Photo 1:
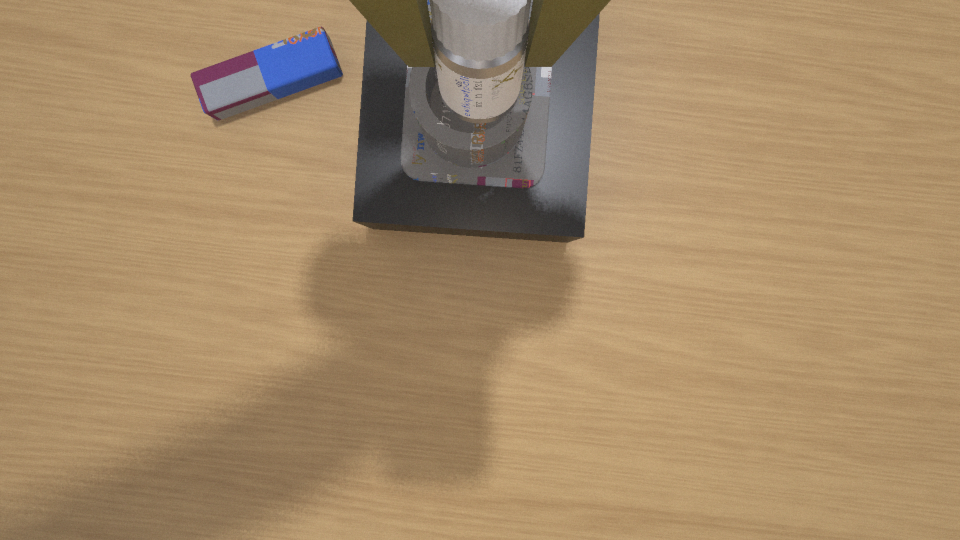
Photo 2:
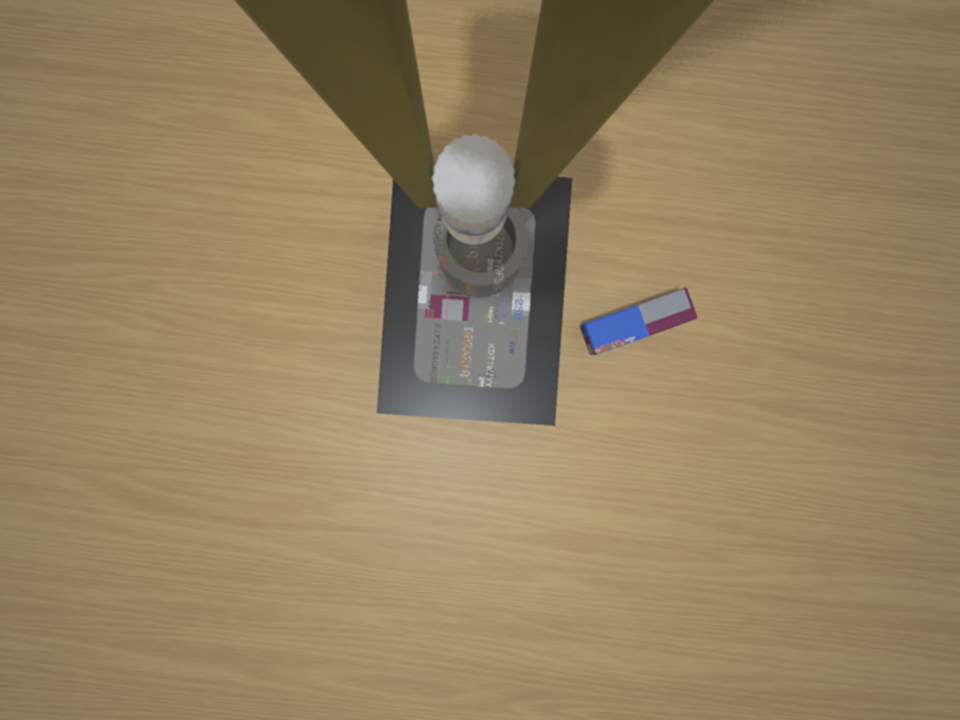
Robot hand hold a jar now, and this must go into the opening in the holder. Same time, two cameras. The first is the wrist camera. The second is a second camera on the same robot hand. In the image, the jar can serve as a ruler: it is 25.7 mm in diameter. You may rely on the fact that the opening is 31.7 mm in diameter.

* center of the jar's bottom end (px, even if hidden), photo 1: [479, 90]
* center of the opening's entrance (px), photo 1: [470, 87]
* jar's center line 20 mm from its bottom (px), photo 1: [480, 47]
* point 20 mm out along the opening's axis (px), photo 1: [469, 60]
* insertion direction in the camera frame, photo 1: [0.00, 0.00, 1.00]
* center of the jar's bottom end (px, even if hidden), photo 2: [474, 213]
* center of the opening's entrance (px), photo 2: [481, 237]
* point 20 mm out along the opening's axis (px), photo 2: [482, 219]
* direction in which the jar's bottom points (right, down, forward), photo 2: [0.00, -0.20, 0.98]
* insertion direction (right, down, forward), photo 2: [0.00, 0.00, 1.00]
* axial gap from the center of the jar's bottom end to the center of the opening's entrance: 1.17 cm
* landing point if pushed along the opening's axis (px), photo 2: [474, 225]
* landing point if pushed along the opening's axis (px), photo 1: [479, 103]

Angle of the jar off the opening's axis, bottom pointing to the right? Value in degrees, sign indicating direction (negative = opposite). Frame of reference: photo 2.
0

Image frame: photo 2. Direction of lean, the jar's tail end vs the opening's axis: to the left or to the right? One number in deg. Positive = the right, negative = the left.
0

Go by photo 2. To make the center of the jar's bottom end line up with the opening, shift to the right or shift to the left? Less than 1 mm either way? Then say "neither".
right

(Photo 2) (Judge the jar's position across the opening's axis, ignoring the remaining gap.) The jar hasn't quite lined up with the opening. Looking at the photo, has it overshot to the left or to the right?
It has overshot to the left.

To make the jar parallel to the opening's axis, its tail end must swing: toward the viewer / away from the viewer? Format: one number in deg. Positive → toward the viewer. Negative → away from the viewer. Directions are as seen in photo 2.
-11

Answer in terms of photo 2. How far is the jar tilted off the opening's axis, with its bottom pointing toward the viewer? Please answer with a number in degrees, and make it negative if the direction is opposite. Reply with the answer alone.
-11

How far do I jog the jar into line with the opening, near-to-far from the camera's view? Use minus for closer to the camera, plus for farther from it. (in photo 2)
-5.6 mm

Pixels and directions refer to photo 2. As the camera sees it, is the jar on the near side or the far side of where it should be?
the far side

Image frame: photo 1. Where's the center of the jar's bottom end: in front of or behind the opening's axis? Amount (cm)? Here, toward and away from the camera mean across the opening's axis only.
0.58 cm in front

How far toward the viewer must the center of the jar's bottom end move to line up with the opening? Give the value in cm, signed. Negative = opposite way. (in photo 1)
-0.58

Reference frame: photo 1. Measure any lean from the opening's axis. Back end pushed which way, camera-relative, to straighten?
Toward the camera.

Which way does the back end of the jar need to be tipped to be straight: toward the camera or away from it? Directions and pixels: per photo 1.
The back end needs to be tipped toward the camera.
